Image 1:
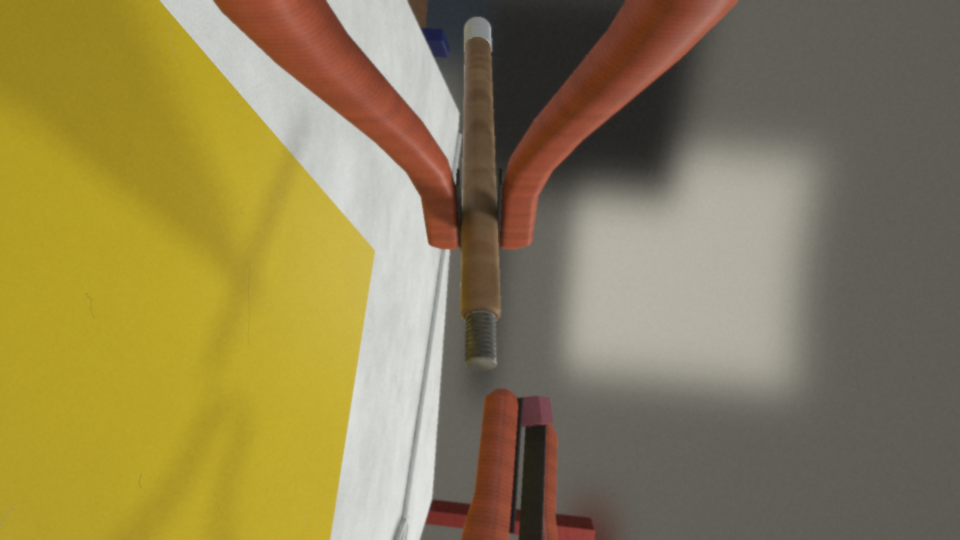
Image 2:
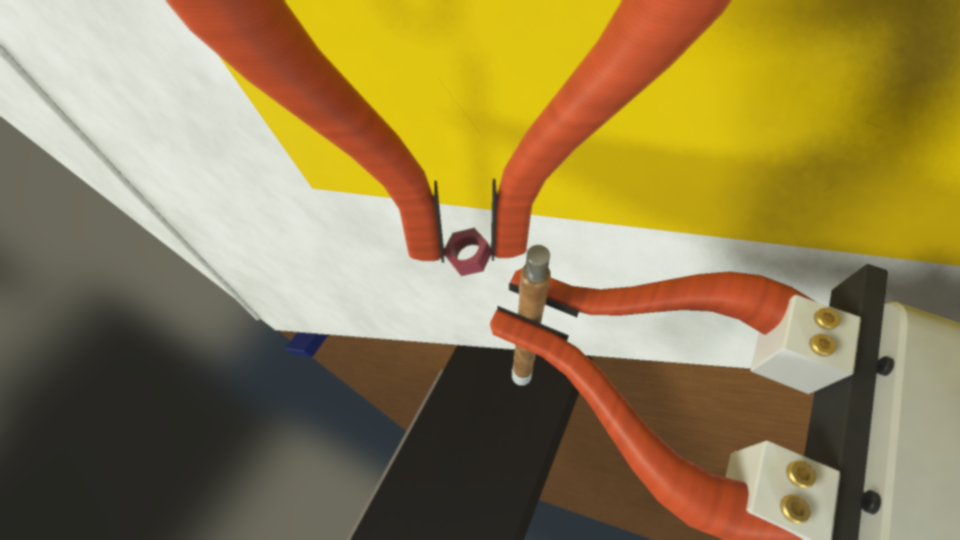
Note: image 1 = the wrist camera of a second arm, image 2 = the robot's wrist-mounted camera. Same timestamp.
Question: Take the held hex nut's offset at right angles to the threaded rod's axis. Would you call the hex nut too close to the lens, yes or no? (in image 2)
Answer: Yes
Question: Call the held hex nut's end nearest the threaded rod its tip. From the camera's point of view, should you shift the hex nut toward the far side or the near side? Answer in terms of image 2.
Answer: The far side
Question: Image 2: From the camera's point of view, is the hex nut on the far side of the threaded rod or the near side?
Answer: The near side
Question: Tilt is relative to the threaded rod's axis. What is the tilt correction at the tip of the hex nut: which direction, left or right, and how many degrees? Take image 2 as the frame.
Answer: Left, 14°
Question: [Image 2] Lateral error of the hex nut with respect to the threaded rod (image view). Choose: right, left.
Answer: Left
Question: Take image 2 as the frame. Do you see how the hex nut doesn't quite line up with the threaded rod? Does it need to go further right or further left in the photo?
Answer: It needs to go further right.
